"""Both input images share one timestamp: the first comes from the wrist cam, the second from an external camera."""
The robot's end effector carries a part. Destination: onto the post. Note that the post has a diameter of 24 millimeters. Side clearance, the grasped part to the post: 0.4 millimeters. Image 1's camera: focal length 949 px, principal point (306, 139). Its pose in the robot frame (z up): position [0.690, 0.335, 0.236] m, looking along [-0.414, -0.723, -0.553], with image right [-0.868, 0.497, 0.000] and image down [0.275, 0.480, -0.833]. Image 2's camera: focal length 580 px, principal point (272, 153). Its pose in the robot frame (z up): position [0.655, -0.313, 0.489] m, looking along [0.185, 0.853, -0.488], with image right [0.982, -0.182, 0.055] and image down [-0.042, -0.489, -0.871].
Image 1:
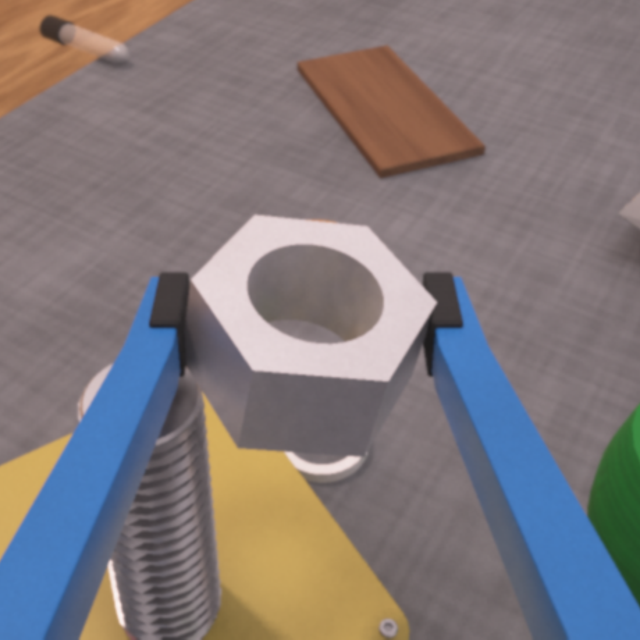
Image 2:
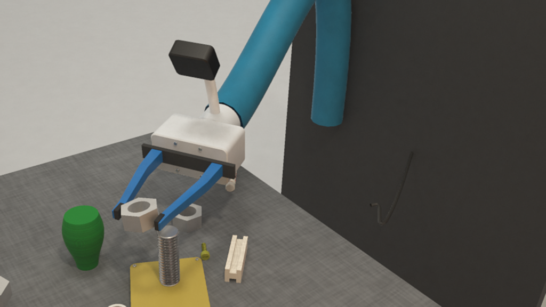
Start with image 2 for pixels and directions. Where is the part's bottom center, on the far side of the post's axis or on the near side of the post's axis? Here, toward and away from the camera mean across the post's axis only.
Far side
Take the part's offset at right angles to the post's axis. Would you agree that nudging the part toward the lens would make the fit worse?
No
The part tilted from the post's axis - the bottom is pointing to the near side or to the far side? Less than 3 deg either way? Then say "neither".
Near side
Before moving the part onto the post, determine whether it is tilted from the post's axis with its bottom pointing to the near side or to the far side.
Near side
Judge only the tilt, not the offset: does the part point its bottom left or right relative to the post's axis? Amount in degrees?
Right, 7 deg
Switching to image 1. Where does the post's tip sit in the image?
(140, 397)
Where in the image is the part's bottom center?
(297, 367)
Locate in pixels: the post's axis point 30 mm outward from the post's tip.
(124, 278)
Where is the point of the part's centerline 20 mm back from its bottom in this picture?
(315, 292)
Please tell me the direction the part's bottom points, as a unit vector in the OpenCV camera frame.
[-0.16, 0.81, 0.57]
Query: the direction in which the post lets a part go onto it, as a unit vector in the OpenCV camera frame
[0.00, 0.83, 0.55]
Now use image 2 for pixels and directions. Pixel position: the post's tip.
(167, 231)
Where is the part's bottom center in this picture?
(142, 222)
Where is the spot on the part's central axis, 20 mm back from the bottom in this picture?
(138, 207)
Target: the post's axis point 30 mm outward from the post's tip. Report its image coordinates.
(166, 208)
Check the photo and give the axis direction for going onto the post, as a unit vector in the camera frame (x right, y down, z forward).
[-0.05, 0.87, 0.49]
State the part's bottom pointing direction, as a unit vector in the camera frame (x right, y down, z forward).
[0.09, 0.91, 0.42]
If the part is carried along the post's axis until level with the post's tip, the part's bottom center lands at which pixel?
(142, 226)
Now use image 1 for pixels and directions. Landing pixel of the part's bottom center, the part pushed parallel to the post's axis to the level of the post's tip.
(298, 385)
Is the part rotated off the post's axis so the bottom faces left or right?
Left
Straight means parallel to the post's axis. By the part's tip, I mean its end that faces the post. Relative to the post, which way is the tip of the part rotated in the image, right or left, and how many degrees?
Left, 9 degrees
